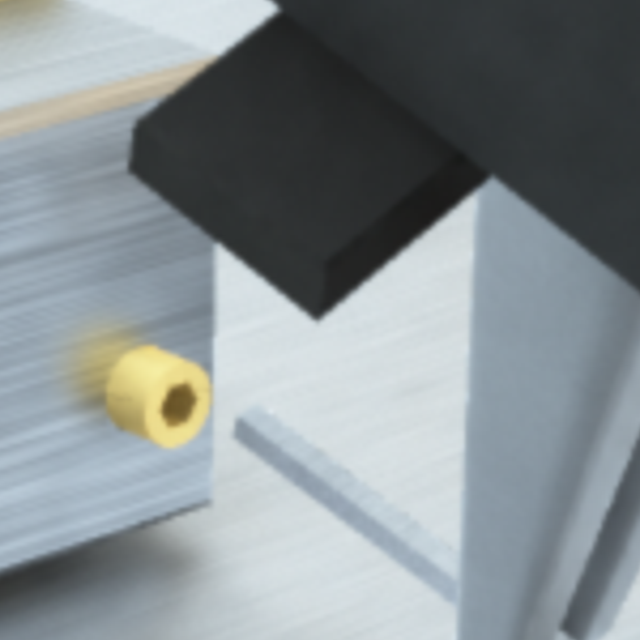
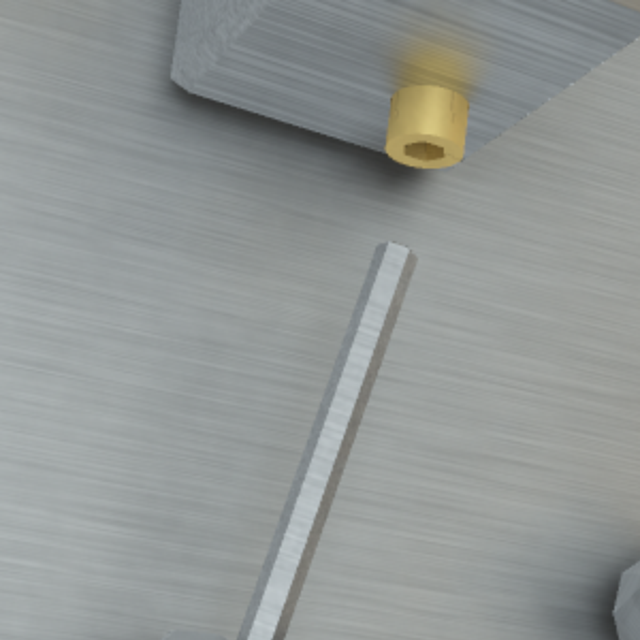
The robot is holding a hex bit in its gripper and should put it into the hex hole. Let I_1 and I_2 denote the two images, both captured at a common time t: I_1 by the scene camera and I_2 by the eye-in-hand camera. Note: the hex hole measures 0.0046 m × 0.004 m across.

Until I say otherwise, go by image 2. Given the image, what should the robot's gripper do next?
Tilt the hex bit's rear end 12° right, pivoting on its tip. Roll it 22° clockwise, as seen from its rear end. Shift the hex bit 1 mm right and 3 mm farther from the camera. Then push it straight in.
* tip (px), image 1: (250, 424)
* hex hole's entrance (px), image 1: (178, 405)
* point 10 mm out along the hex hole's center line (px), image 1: (258, 438)
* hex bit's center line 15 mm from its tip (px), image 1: (346, 496)
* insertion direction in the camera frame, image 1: [-0.79, -0.32, 0.52]
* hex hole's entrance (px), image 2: (424, 151)
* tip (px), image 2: (398, 249)
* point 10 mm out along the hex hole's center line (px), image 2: (412, 246)
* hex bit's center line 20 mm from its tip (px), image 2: (331, 439)
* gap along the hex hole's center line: 12 mm
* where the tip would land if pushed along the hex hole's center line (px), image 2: (412, 134)
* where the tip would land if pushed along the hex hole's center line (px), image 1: (156, 385)
